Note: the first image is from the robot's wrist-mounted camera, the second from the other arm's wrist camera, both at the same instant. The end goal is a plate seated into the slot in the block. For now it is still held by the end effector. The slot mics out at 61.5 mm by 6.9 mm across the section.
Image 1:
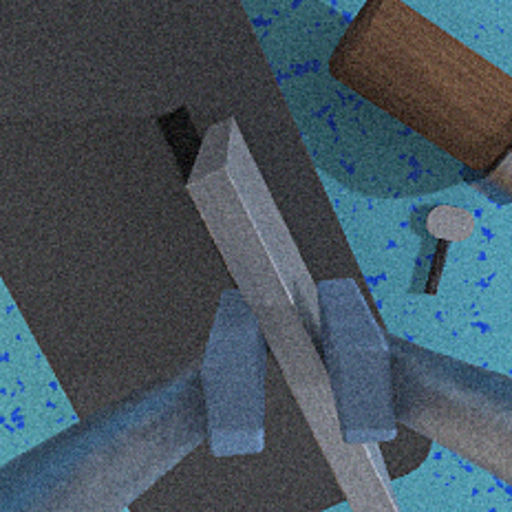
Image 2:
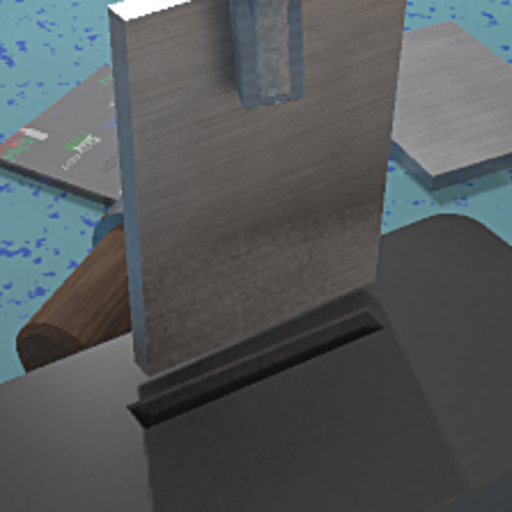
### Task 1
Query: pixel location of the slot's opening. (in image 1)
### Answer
(228, 234)
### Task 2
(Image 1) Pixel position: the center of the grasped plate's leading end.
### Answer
(279, 240)
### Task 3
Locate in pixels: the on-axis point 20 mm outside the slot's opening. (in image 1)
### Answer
(226, 254)
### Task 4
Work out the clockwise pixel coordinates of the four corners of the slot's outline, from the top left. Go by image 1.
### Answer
(156, 119), (184, 106), (295, 341), (269, 353)
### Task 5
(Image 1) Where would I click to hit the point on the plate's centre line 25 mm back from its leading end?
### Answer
(284, 268)
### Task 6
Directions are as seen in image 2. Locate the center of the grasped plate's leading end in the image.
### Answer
(259, 320)
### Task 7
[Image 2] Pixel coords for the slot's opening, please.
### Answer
(261, 365)
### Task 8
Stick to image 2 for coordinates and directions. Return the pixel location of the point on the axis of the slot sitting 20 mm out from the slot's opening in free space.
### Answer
(263, 293)
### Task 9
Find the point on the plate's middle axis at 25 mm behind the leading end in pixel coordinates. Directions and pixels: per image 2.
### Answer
(261, 228)
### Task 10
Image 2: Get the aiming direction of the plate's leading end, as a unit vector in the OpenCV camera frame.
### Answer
[0.00, 0.68, 0.73]
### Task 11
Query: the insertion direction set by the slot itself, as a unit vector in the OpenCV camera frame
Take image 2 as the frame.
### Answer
[0.00, 0.68, 0.73]
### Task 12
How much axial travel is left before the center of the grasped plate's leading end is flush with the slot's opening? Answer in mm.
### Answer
2.6 mm
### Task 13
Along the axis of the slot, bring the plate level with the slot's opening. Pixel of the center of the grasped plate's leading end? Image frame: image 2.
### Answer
(258, 329)
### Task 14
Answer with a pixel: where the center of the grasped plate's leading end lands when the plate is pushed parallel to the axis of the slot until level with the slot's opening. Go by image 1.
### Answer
(278, 238)
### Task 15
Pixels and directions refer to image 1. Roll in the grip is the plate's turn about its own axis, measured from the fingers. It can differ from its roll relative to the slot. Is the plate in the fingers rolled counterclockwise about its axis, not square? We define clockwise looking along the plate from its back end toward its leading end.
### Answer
yes
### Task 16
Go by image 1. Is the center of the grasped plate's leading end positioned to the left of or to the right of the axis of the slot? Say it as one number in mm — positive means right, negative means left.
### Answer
+11.7
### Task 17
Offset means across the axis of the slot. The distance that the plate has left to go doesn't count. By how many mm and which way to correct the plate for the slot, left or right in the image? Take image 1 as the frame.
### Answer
11.7 mm left
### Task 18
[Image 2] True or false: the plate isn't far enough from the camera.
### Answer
False
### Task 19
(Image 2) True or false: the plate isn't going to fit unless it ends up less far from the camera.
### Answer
True
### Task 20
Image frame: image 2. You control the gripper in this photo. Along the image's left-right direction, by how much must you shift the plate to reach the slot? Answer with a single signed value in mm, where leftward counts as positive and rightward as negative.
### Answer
-0.8 mm
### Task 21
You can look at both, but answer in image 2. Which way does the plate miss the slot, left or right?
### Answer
left
